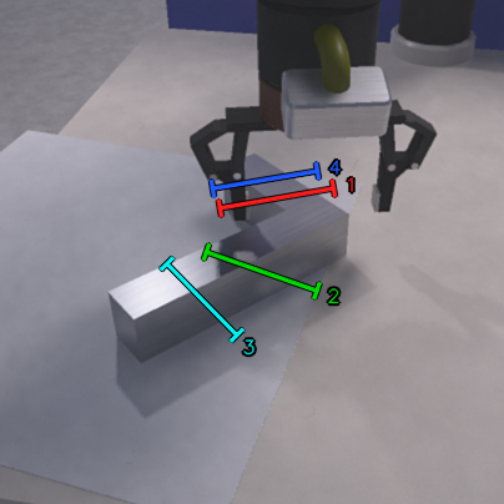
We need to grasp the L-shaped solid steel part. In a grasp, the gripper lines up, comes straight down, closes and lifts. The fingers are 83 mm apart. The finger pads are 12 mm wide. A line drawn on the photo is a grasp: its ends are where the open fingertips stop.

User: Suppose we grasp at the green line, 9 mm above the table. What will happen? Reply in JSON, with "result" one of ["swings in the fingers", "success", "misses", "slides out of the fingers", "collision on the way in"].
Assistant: {"result": "swings in the fingers"}
